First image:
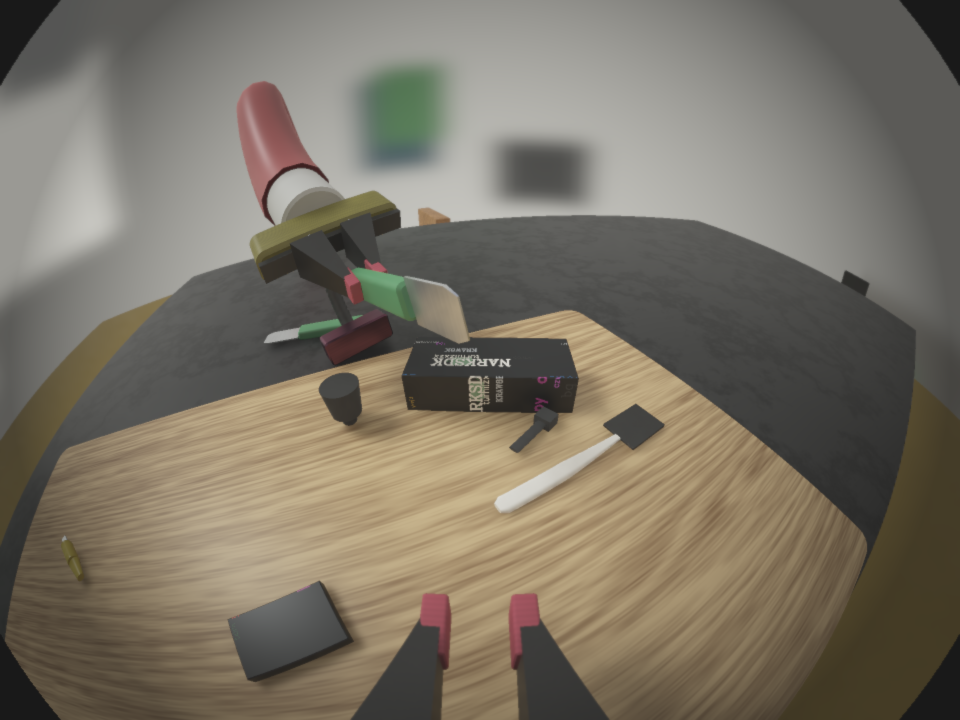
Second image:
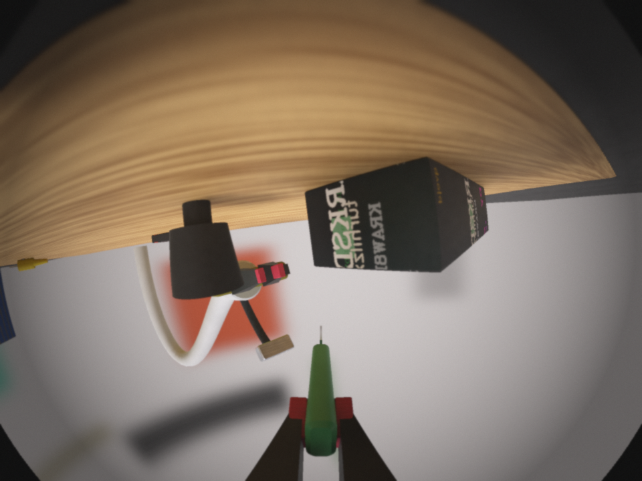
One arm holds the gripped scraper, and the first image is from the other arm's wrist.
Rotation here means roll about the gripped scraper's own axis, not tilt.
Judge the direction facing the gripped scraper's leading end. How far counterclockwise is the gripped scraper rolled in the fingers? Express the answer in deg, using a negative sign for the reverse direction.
0
